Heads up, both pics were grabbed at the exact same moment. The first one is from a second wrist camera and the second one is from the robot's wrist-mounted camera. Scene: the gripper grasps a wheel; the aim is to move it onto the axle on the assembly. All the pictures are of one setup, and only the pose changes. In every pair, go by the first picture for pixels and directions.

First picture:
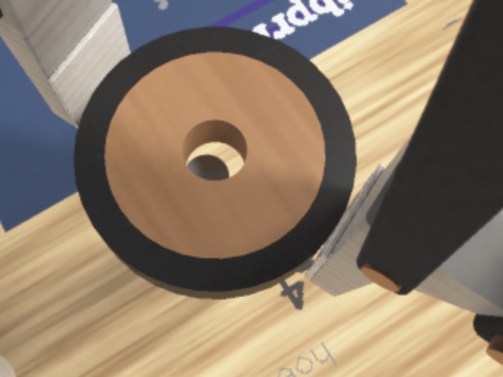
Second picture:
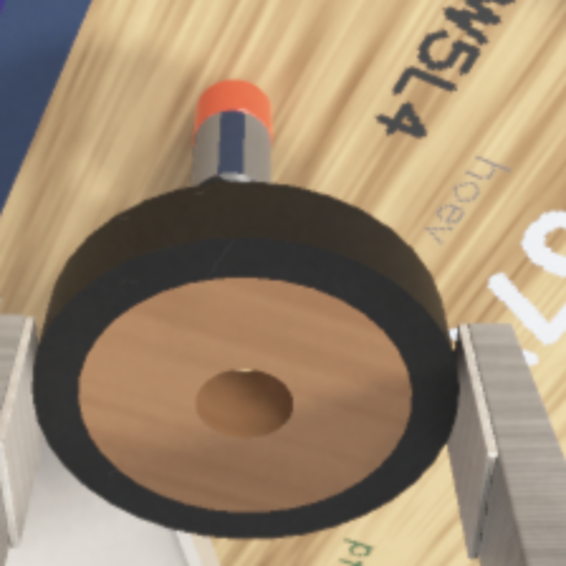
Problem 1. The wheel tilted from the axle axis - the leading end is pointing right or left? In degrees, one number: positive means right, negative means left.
0.0
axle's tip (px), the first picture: (206, 175)
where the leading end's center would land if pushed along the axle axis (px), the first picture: (215, 182)
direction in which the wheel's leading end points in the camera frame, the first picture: [0.01, 0.30, 0.95]

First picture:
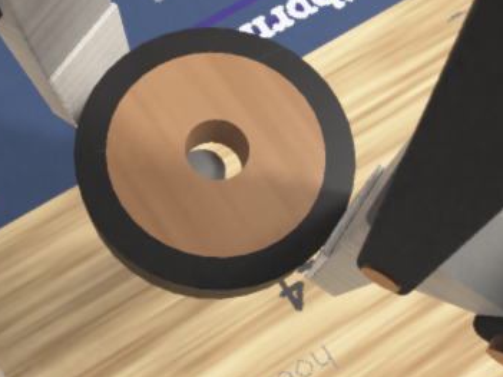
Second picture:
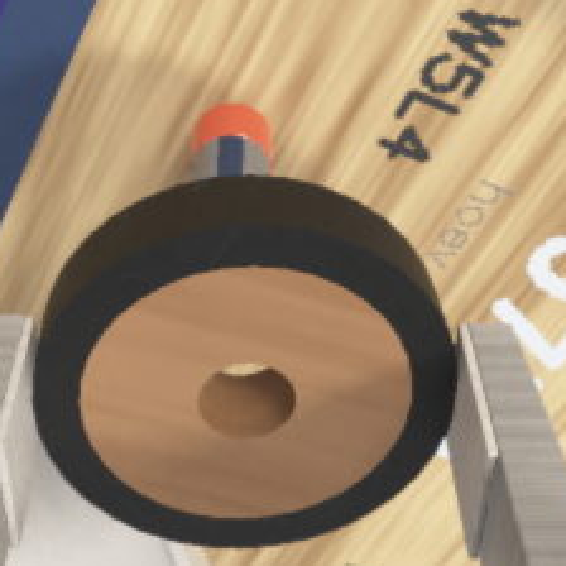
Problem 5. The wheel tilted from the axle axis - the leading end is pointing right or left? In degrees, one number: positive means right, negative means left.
-5.4
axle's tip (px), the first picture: (201, 171)
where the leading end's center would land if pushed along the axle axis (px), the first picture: (212, 174)
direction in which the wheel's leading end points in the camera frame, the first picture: [-0.08, 0.32, 0.94]

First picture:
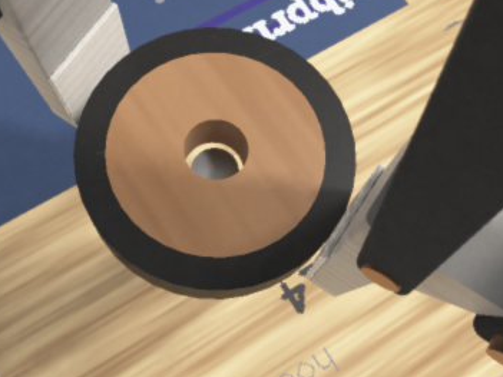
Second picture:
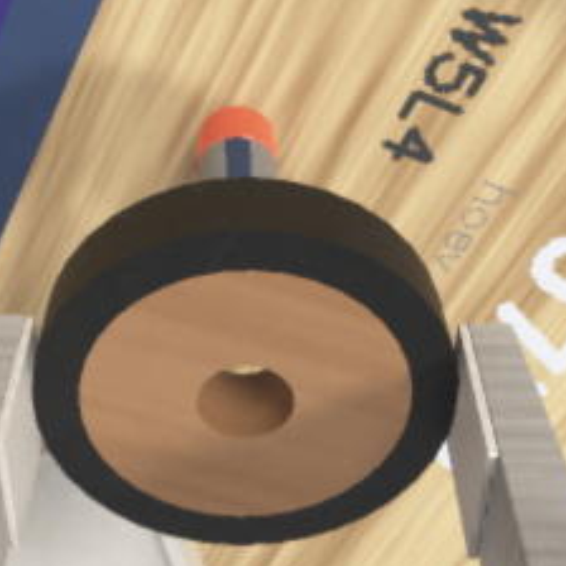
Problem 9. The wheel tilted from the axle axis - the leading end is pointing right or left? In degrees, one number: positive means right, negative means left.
-0.1
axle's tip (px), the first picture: (214, 170)
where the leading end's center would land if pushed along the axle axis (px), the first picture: (213, 173)
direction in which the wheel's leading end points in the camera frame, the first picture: [-0.04, 0.32, 0.95]

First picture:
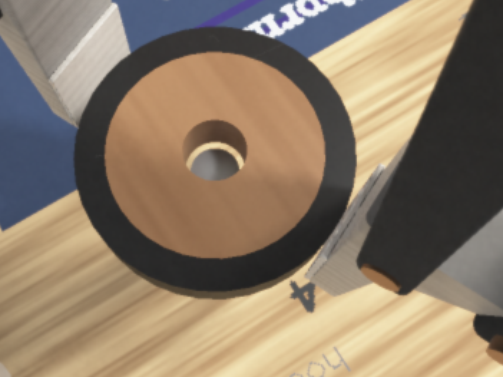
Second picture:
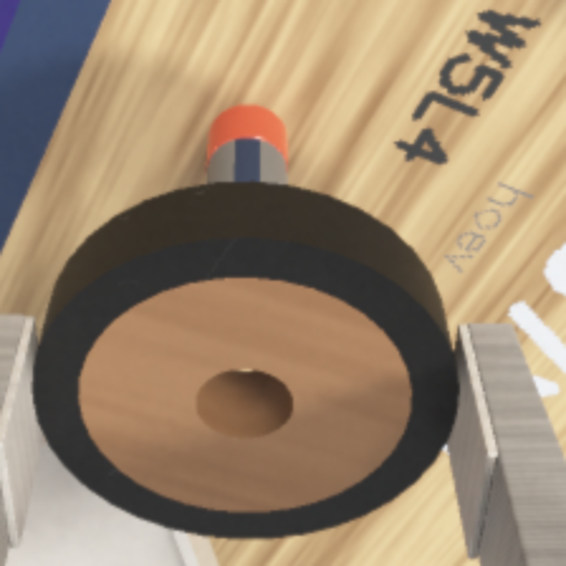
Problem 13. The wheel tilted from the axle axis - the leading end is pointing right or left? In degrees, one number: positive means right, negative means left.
0.0
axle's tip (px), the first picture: (215, 170)
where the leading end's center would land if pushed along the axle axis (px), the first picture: (215, 170)
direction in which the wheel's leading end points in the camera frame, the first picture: [0.01, 0.30, 0.95]

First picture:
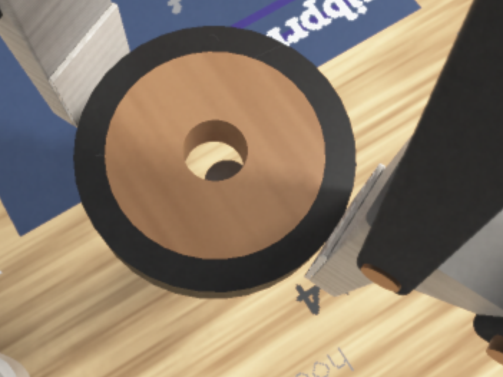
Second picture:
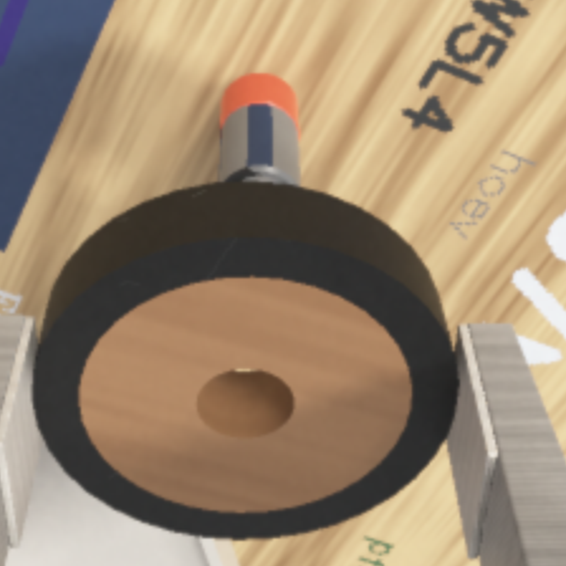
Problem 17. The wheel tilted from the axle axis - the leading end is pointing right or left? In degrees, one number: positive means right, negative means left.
-1.5
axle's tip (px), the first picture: (227, 181)
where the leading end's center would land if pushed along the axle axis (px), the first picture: (214, 182)
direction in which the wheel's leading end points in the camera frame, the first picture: [-0.01, 0.29, 0.96]

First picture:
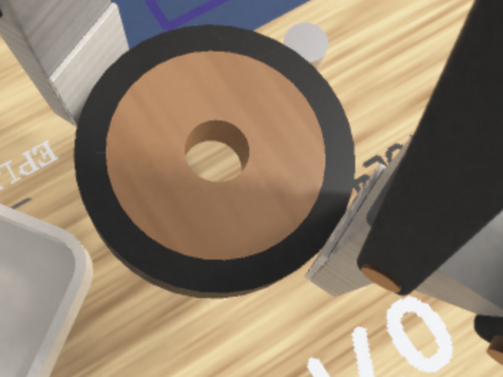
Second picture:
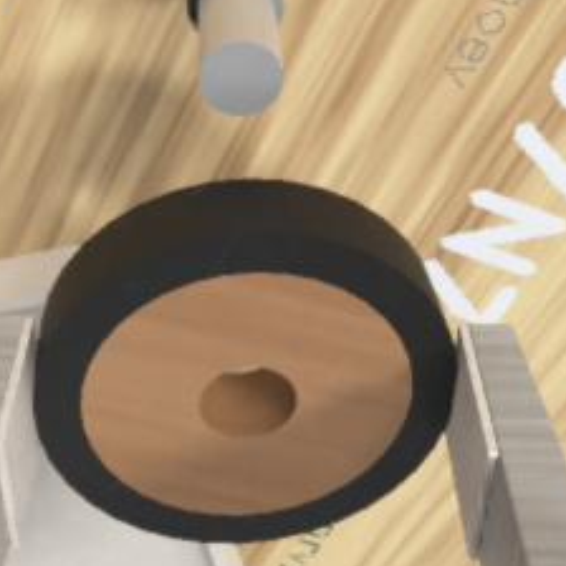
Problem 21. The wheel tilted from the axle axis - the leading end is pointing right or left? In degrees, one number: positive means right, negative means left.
-3.0
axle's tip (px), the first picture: (306, 42)
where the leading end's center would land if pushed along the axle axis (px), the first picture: (211, 173)
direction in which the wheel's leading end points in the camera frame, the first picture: [-0.08, 0.27, 0.96]
